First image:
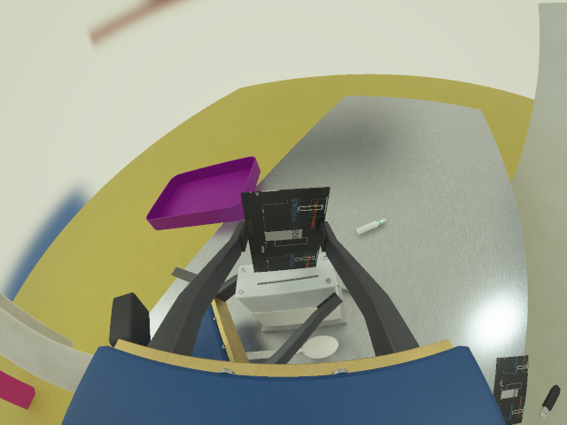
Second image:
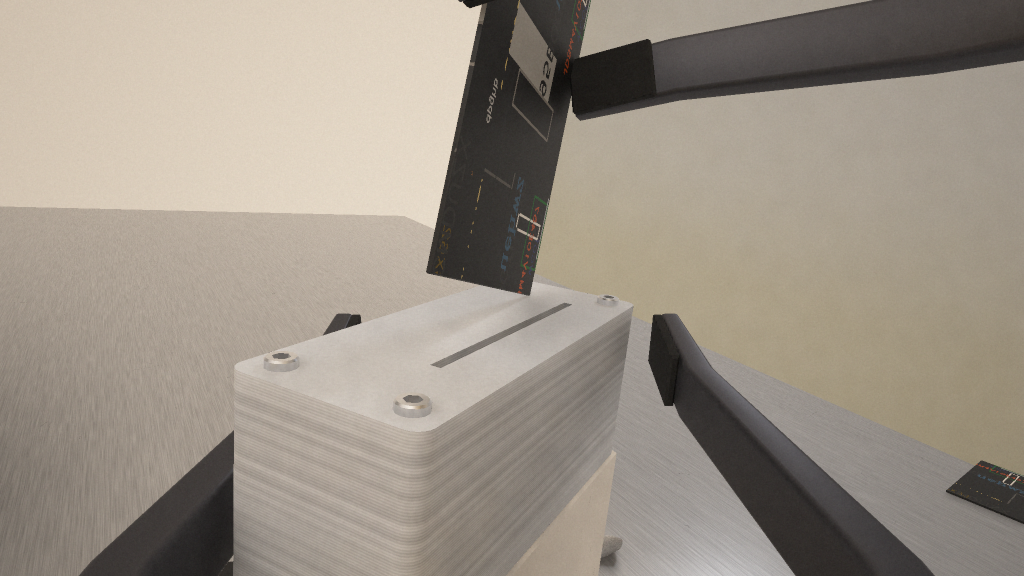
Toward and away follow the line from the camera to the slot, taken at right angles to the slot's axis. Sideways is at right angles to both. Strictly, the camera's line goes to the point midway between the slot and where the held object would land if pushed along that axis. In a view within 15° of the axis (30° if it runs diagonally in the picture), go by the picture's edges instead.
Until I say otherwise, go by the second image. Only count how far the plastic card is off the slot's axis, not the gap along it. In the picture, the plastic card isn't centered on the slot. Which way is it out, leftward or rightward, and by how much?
Leftward, 6 mm
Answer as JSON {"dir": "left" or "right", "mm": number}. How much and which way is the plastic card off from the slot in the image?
{"dir": "left", "mm": 6}
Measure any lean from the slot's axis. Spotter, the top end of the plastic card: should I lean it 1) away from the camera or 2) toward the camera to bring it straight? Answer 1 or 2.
2
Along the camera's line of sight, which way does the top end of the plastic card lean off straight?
Away from the camera
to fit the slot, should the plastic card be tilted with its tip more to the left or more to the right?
right
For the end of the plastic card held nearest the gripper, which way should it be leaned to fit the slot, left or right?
left
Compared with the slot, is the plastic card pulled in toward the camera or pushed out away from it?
Pushed out
